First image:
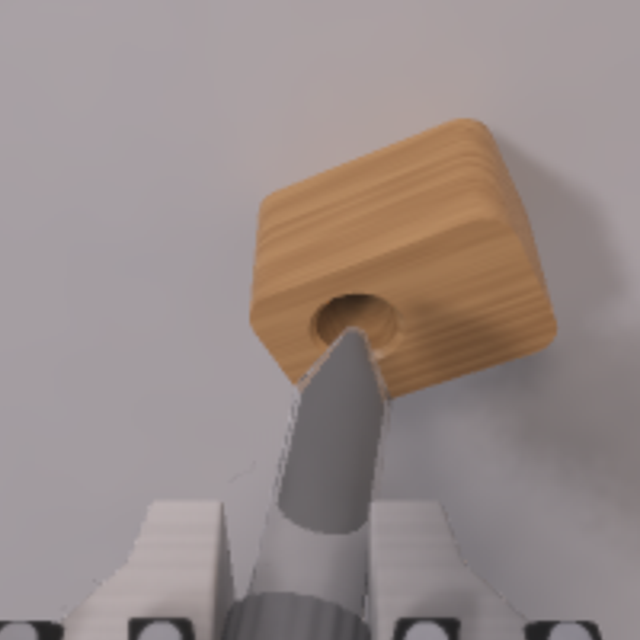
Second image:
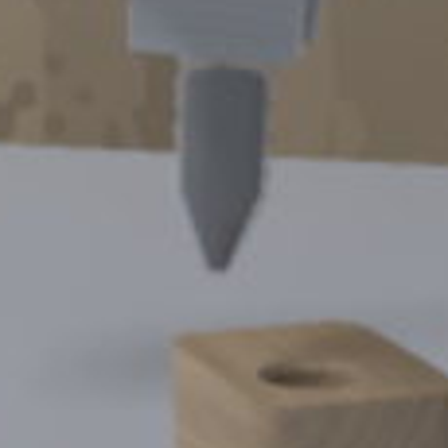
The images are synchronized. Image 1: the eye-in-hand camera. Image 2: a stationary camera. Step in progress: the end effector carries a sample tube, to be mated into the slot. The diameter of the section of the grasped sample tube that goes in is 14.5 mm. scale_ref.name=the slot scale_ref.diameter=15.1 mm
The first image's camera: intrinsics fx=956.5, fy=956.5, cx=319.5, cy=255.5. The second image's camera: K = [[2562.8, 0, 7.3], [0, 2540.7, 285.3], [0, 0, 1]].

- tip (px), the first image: [355, 334]
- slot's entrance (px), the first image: [357, 329]
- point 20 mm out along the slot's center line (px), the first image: [360, 414]
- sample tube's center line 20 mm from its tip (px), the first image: [335, 438]
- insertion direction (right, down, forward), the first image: [0.01, -0.64, 0.77]
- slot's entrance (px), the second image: [312, 374]
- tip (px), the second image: [216, 272]
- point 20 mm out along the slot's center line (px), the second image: [312, 249]
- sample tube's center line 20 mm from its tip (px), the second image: [222, 151]
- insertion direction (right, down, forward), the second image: [0.03, 0.98, 0.22]
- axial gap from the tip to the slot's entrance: 16.3 mm
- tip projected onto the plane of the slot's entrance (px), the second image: [217, 373]
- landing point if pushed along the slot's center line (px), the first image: [353, 267]
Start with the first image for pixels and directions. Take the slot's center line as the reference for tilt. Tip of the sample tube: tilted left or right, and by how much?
Right by 9°
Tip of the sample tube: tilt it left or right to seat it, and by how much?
Left by 9°
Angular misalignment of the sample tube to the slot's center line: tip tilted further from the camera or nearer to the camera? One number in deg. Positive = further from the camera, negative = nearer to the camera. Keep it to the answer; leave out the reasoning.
-4
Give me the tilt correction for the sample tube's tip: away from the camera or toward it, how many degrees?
Away from the camera, 4°
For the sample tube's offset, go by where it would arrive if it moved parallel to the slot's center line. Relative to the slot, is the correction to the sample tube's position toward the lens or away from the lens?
Away from the lens
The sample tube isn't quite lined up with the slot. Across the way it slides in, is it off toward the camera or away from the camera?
toward
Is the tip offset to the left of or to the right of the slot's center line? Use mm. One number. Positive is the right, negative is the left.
-0.4
